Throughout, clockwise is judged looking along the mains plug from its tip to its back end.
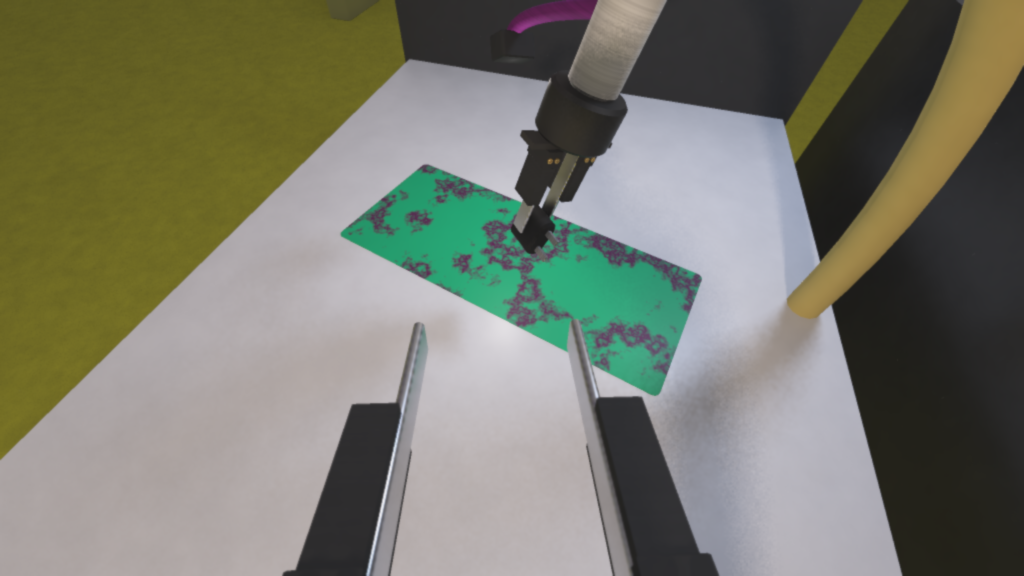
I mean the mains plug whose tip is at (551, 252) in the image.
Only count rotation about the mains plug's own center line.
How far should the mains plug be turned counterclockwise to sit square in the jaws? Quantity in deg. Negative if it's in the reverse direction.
15
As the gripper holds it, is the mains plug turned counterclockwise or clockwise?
clockwise
